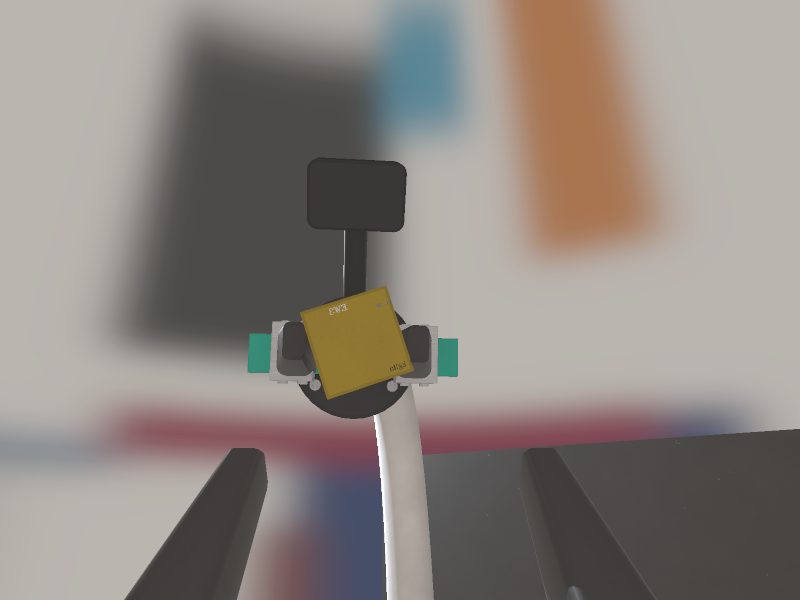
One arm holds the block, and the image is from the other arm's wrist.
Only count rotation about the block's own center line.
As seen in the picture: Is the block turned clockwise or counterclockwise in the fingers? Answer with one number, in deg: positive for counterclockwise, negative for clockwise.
+19.5

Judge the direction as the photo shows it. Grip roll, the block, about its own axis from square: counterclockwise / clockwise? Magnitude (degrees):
19.5° counterclockwise

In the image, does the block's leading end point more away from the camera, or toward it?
toward

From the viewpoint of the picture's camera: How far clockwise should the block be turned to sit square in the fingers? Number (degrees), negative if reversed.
+19.5
